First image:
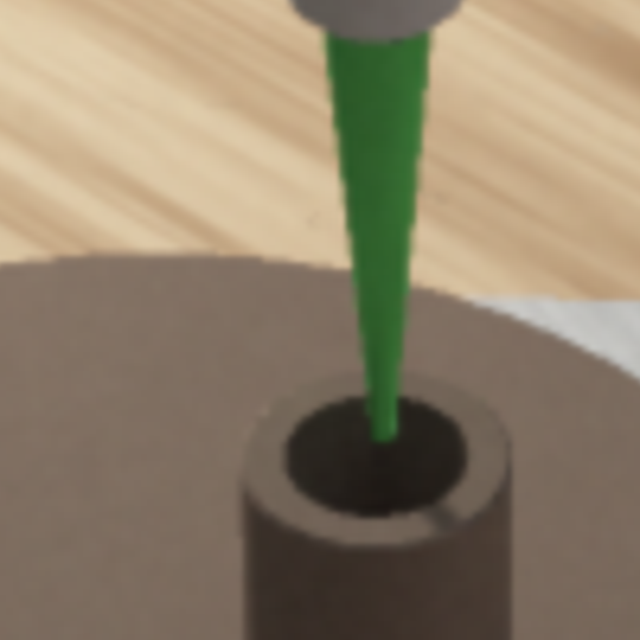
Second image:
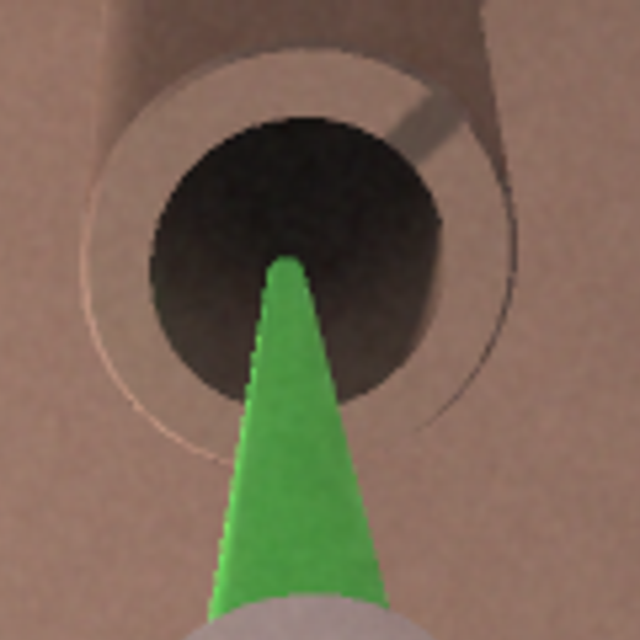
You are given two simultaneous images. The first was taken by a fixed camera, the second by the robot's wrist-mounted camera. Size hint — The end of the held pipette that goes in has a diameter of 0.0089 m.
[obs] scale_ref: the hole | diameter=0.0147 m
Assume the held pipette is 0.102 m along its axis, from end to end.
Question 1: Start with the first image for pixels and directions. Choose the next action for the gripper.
It's lined up and straight, so push it straight in.
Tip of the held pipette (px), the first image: (383, 434)
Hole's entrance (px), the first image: (376, 455)
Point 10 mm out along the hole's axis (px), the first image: (375, 359)
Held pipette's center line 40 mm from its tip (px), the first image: (377, 34)
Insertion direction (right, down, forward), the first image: [-0.03, 0.81, 0.58]
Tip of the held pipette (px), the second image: (286, 275)
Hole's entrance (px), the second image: (297, 270)
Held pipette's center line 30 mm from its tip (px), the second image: (297, 572)
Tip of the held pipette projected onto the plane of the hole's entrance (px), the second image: (285, 261)
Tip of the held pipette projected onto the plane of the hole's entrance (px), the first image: (383, 451)
